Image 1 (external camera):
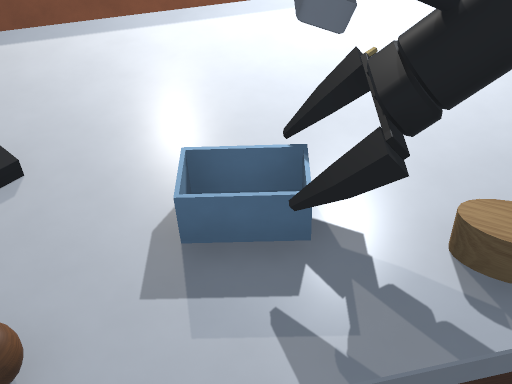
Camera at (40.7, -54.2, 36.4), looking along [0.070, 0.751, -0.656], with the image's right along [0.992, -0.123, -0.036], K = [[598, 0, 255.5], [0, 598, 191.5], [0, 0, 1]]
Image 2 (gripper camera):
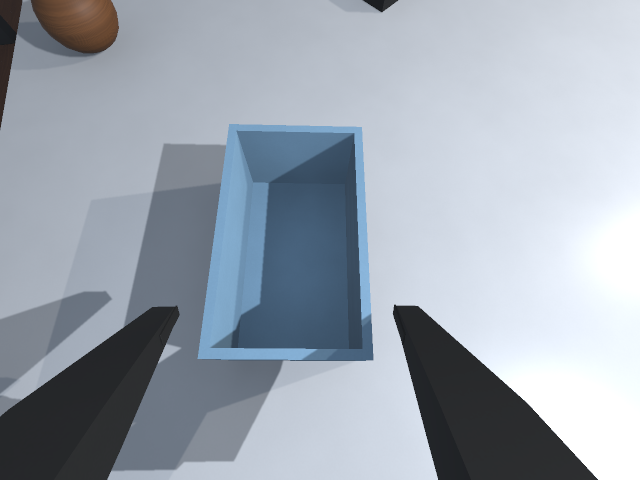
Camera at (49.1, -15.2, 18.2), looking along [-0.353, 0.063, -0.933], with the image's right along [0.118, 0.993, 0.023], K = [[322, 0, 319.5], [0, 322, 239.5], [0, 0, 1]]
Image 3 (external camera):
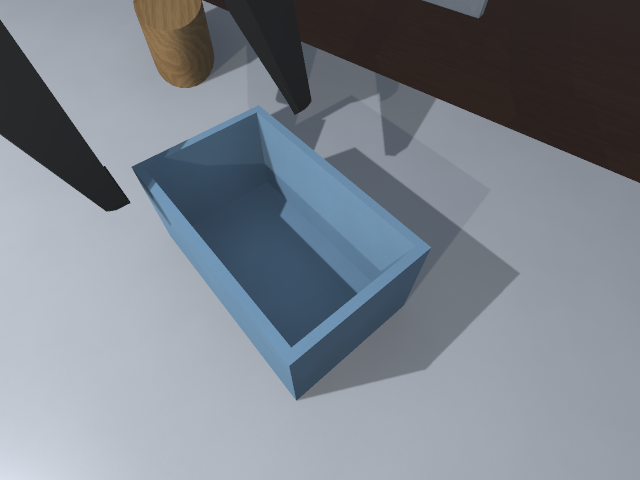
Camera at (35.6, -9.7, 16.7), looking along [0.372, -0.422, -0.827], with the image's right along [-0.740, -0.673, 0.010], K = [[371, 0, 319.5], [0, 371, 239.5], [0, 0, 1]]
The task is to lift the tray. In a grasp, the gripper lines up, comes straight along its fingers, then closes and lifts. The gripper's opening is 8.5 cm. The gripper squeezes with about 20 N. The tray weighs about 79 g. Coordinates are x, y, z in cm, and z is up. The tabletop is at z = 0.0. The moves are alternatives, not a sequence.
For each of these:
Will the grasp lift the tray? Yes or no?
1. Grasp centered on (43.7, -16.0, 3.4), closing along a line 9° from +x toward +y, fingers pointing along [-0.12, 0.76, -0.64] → No
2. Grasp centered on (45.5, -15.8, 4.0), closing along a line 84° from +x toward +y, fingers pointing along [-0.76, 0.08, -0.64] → Yes
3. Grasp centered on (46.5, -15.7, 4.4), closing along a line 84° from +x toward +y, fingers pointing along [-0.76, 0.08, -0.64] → Yes
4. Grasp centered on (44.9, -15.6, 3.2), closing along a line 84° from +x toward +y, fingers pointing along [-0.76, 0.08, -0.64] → Yes
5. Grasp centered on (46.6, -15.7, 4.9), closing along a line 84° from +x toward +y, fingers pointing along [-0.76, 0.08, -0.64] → Yes
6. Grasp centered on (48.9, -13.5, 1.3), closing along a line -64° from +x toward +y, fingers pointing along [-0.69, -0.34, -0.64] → No
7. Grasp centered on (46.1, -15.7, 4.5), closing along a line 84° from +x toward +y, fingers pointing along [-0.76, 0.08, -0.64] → Yes
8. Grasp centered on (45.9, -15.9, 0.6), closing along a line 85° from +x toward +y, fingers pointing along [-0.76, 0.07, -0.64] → Yes
